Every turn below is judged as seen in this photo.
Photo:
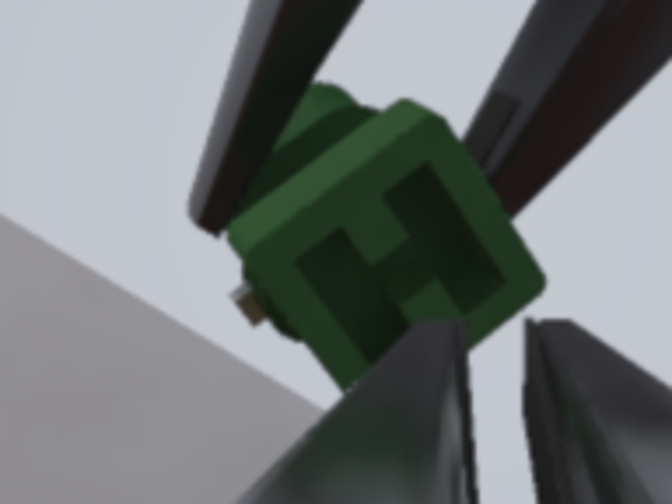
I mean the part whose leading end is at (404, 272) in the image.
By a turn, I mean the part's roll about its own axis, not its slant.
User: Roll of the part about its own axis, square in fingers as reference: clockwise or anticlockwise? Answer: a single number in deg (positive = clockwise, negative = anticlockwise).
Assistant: 24
